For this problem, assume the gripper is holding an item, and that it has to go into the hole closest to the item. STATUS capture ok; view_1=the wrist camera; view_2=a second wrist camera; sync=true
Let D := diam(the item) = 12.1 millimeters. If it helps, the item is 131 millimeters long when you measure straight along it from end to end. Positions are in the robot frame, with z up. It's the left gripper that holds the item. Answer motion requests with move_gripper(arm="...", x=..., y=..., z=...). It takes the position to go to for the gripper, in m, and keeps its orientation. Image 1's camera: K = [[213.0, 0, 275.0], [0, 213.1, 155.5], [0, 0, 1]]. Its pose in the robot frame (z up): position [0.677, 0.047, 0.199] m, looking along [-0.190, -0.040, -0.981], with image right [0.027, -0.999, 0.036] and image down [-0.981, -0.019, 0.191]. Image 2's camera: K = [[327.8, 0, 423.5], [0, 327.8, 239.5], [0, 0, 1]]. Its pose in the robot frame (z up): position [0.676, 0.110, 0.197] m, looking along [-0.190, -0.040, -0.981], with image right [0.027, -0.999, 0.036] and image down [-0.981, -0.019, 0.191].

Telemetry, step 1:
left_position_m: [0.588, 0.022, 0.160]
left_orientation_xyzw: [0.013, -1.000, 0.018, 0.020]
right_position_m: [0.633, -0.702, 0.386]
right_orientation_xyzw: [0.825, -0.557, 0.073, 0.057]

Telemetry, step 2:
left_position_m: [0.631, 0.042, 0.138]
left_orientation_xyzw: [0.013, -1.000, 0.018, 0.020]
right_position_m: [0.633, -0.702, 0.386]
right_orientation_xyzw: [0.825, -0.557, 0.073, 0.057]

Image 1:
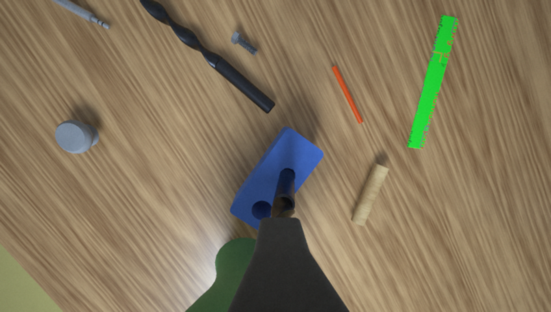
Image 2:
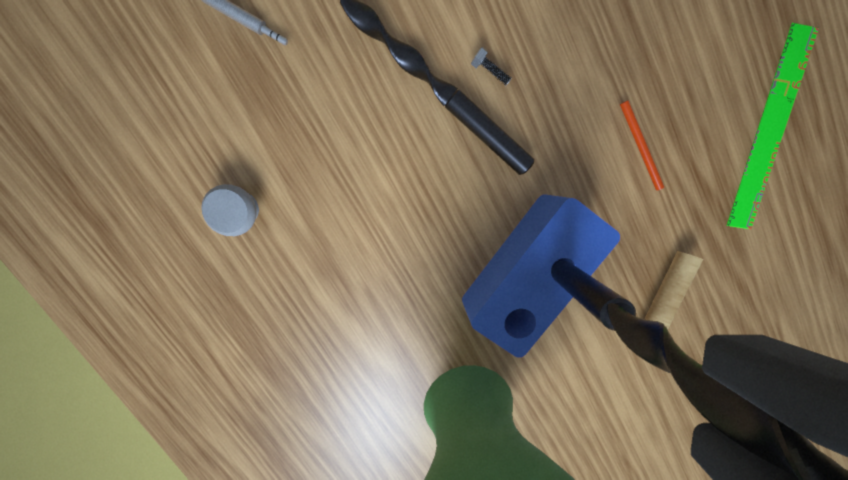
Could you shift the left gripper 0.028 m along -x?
move_gripper(arm="left", x=0.603, y=0.042, z=0.138)
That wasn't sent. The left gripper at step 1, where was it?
[0.588, 0.022, 0.160]
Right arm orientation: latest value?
[0.825, -0.557, 0.073, 0.057]
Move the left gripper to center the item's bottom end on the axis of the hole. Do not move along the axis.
move_gripper(arm="left", x=0.631, y=0.041, z=0.138)
